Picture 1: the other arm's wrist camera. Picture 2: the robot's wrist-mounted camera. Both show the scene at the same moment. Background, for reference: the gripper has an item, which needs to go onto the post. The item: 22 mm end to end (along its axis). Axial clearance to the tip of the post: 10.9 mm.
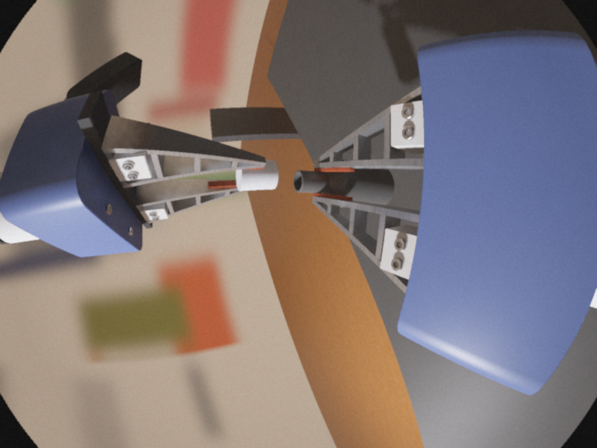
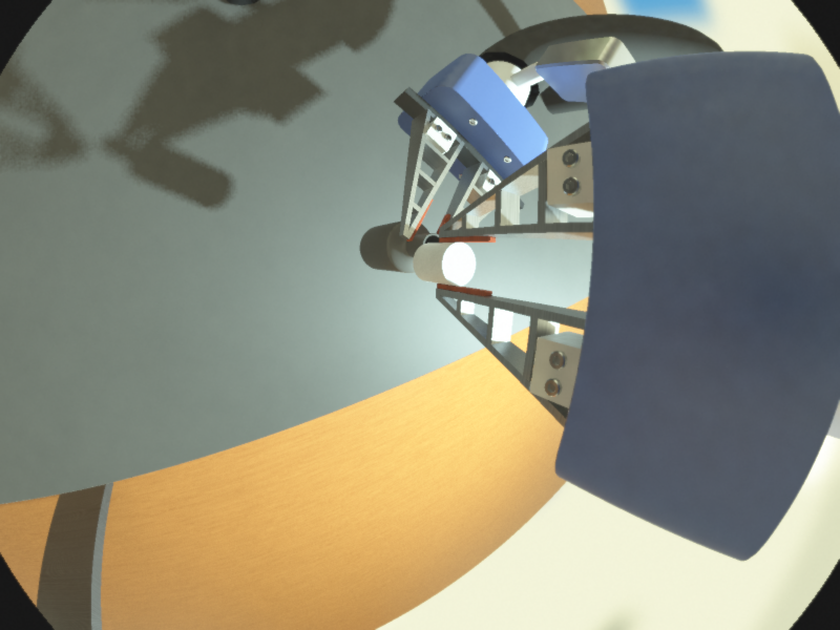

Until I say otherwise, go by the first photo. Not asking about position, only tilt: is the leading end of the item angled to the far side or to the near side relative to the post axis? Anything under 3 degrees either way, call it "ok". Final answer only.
ok
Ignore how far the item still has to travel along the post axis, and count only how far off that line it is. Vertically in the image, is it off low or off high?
High
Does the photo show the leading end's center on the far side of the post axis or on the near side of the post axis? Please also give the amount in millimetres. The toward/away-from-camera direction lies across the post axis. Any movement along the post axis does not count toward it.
far side, 12 mm
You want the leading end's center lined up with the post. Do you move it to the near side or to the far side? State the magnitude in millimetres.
near side, 12 mm
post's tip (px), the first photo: [297, 181]
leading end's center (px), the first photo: [273, 174]
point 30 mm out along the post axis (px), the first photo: [246, 180]
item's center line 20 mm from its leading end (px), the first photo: [241, 175]
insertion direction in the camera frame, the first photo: [0.90, -0.05, 0.44]
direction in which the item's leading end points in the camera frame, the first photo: [0.89, -0.10, 0.45]
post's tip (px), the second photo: [433, 245]
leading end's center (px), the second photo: [428, 262]
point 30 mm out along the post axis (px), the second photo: [472, 245]
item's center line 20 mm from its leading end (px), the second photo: [457, 264]
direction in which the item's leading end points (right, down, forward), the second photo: [-0.56, -0.17, 0.81]
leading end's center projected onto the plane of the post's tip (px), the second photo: [416, 261]
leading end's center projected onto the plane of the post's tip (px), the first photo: [289, 175]
